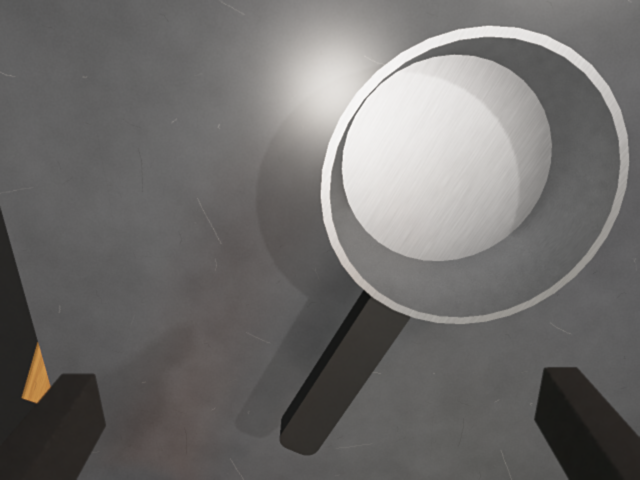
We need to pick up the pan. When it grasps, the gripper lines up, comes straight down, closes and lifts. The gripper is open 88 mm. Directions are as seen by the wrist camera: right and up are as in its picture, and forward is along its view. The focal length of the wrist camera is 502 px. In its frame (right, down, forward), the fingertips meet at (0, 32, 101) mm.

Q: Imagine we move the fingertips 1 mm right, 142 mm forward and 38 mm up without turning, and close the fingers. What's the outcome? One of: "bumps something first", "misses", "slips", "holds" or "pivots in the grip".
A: pivots in the grip

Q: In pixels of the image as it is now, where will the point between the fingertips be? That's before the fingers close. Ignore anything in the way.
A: (321, 227)

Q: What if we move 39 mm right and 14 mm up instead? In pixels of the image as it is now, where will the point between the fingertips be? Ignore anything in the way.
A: (514, 325)

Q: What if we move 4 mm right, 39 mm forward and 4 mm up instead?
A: (335, 341)
